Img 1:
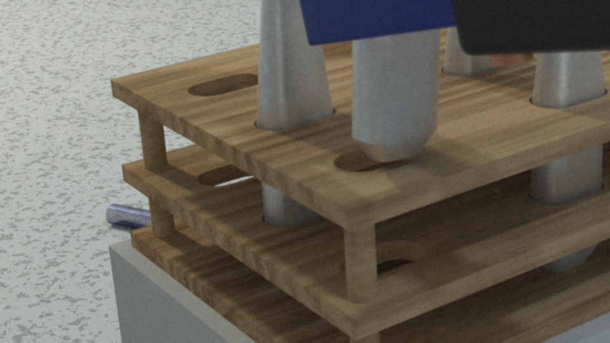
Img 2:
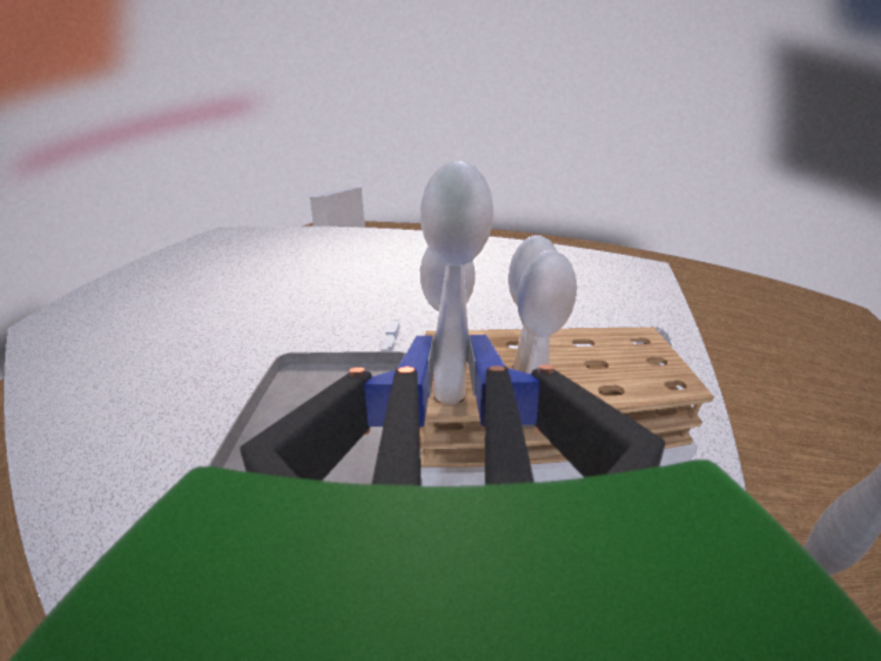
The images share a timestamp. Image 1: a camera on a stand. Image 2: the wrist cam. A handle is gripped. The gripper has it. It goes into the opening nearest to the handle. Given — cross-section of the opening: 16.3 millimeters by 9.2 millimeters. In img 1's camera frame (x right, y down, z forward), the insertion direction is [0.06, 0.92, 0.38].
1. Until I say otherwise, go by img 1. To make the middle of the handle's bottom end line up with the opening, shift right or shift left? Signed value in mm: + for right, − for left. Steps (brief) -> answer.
Bottom at (394, 153), opening at (377, 155)
Gap along the axis ≈ 1.9 mm
Pushed straight in, it lands at (394, 164)
Its miss has a component of 16.7 px right
Scale that way ≈ 6.02 px/mm
Offset = 16.7 / 6.02 = 2.8 mm
Final answer: -2.8

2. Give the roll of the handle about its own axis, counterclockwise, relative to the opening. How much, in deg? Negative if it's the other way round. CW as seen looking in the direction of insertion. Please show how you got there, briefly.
Across its bottom, its midline runs from (372, 159) to (416, 148)
Matched to the opening, that would run from (372, 159) to (416, 148)
So it's rolled about 0°
Final answer: 0

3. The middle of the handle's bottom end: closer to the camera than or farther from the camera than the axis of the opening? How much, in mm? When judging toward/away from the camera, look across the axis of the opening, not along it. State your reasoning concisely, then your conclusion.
Img 1: bottom at (394, 153), opening at (377, 155)
Img 2: bottom at (449, 400), opening at (449, 397)
Let g be the gap along the axis, d the offset away from img 1's camera, and s the offset to the right in img 1
s ≈ 2.8 mm
In img 1 it looks 0.3 mm out along the axis: 0.93 g + 0.38 d = 0.3
In img 2 it looks -0.2 mm across the axis (right is positive): 0.6 d + 0.8 s = -0.2
Solving: g = 2.0 mm, d = -4.1 mm
Final answer: closer, 4.1 mm

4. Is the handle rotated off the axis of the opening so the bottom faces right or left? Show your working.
Bottom at (394, 153)
10 mm back along its center line: (395, 95)
If it were straight, that would be at (392, 96)
The difference has a component of 3.2 px right
At about 6.22 px/mm, that's 3.2 / 6.22 = 0.5 mm
Its back end leans asin(0.5 / 10) = 3° that way, so its bottom points left
Final answer: left

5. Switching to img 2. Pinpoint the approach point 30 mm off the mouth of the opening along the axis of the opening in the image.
(448, 347)

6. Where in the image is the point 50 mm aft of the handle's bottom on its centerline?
(453, 310)

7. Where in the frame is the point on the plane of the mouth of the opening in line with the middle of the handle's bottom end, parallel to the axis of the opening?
(449, 403)
